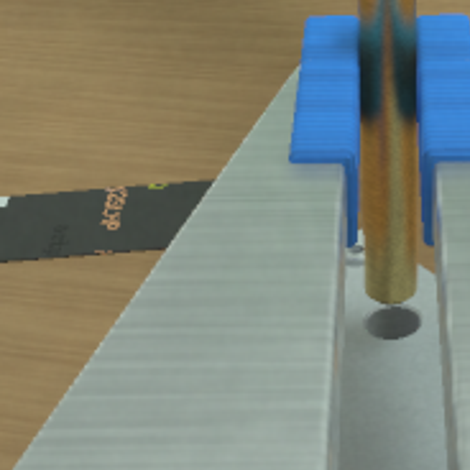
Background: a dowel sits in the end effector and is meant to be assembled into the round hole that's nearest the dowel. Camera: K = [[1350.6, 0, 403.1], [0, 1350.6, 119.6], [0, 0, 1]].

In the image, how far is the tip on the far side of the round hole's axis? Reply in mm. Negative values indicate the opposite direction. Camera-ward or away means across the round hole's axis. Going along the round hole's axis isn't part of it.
-1.6

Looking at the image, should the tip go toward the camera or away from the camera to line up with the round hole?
away

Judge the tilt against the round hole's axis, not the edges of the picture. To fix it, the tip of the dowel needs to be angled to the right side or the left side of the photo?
It needs to be angled to the right side.

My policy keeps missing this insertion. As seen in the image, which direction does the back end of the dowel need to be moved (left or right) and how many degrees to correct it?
Left, 3 degrees

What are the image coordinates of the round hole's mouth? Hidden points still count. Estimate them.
[392, 320]

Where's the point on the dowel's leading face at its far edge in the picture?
[390, 281]

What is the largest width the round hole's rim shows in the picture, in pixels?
55 px

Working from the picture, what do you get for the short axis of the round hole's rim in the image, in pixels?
33 px

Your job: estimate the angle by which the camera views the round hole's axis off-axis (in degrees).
53°

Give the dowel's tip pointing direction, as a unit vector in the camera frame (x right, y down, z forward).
[0.01, 0.88, 0.47]

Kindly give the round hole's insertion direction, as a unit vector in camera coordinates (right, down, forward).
[0.06, 0.88, 0.47]

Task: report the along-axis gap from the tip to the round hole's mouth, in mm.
5.6 mm

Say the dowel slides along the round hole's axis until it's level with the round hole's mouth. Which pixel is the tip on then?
[393, 328]

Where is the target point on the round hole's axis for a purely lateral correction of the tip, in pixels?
[390, 286]
